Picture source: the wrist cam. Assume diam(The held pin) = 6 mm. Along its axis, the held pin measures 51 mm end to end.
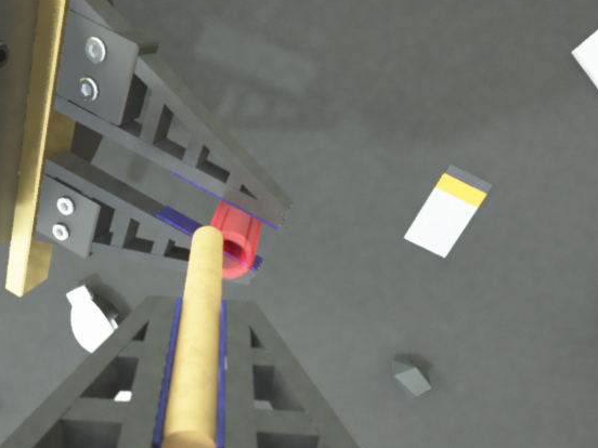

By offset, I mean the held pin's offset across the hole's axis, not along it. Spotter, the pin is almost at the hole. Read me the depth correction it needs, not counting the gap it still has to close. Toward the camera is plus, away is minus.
-4 mm

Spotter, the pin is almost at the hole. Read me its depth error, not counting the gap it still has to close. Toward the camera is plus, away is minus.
+4 mm

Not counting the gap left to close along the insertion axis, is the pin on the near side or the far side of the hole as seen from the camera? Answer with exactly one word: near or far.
near

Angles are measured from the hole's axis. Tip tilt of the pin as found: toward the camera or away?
As found, the tip is tilted 3° away from the camera.

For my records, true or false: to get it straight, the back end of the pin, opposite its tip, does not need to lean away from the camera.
False

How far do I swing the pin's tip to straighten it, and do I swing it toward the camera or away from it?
3°, toward the camera

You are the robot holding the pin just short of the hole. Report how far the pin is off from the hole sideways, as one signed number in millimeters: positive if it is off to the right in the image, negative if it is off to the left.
-5 mm

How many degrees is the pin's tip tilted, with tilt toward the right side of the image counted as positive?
-8°

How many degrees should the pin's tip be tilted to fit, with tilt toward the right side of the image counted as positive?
8°

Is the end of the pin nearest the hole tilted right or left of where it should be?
left
